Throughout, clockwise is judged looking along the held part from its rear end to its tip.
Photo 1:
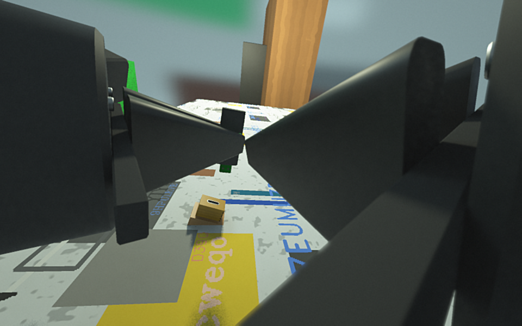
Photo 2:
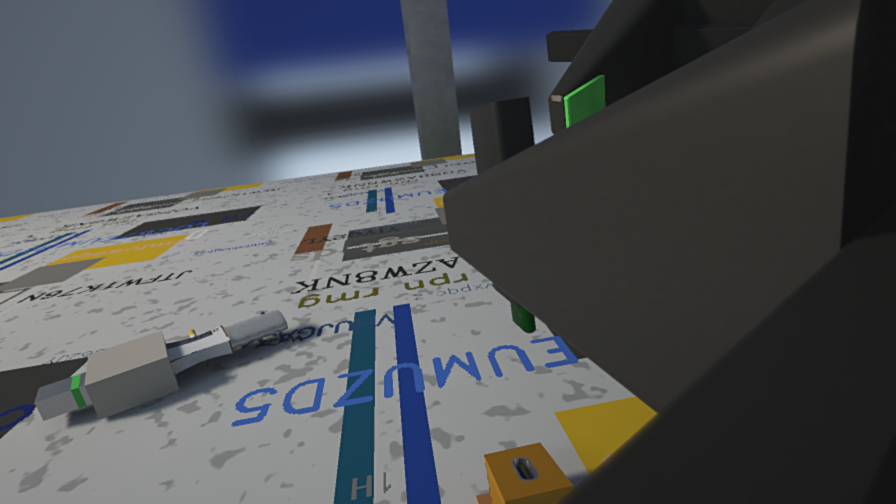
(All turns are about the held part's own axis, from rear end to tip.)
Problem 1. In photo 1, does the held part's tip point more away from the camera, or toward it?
Away

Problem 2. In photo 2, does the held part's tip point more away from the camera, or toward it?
Away

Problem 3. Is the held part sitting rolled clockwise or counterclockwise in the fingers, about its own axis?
Clockwise
